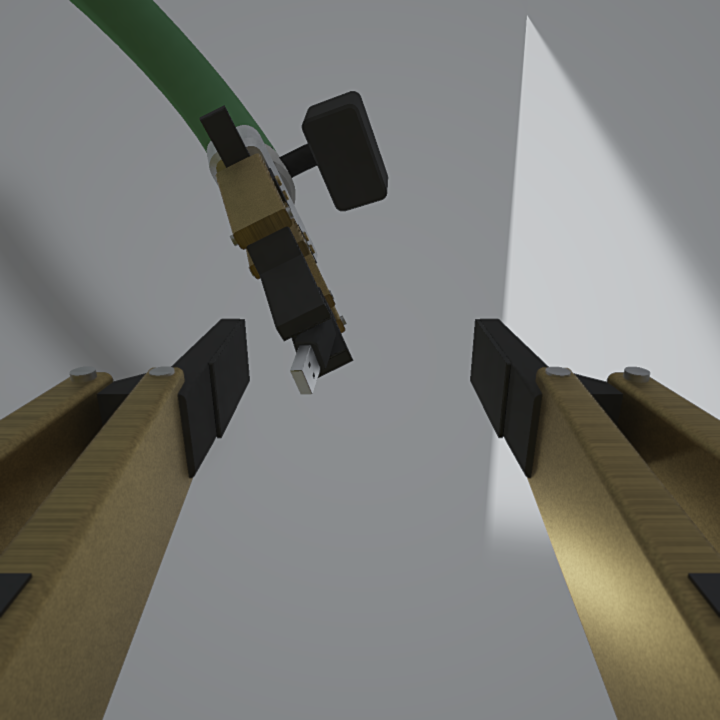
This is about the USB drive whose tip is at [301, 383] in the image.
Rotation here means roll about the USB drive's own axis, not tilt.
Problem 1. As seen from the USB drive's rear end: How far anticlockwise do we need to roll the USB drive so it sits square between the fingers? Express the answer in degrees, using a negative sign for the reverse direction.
-7.8
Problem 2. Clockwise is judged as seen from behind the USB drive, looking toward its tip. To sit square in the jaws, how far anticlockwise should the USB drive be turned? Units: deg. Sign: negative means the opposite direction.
-7.8
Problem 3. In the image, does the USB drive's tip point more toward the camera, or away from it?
Toward
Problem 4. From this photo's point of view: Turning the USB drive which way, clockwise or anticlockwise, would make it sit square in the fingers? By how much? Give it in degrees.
7.8° anticlockwise
